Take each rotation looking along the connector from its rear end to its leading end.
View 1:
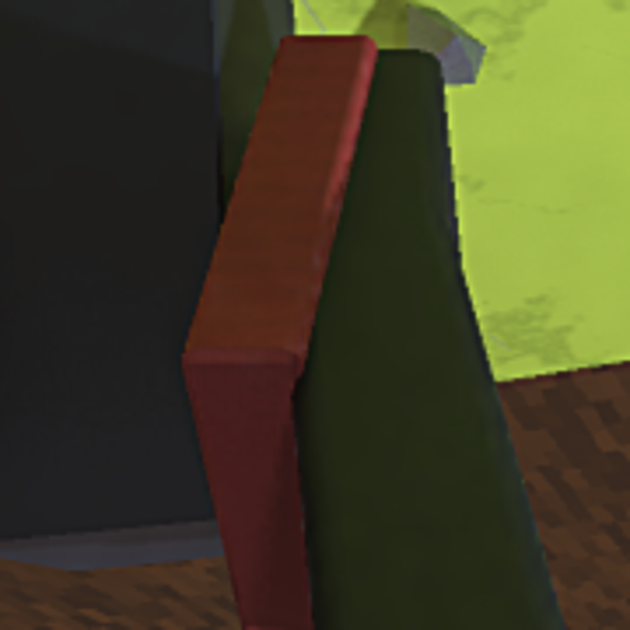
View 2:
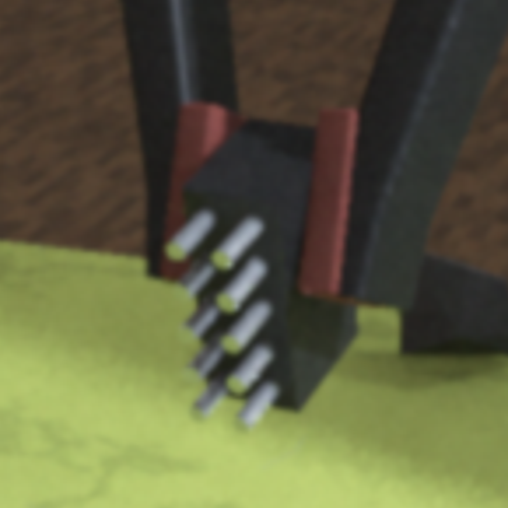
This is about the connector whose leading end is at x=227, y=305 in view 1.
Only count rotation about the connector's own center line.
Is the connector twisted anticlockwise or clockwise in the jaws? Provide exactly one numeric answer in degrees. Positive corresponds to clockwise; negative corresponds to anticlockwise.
-6
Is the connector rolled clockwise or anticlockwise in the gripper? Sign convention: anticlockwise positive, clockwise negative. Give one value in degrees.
6
